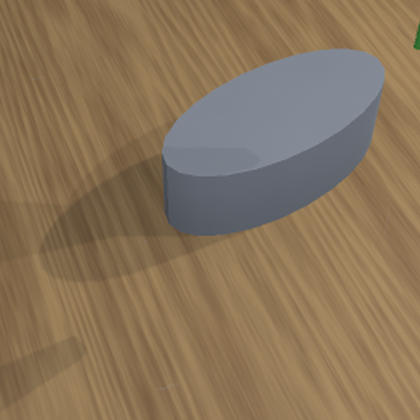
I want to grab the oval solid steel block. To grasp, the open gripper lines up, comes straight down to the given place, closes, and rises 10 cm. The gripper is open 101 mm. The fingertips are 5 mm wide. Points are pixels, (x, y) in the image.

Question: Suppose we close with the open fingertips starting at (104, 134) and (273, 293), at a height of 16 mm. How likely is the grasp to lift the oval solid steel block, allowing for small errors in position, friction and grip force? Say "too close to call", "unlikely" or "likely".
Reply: unlikely
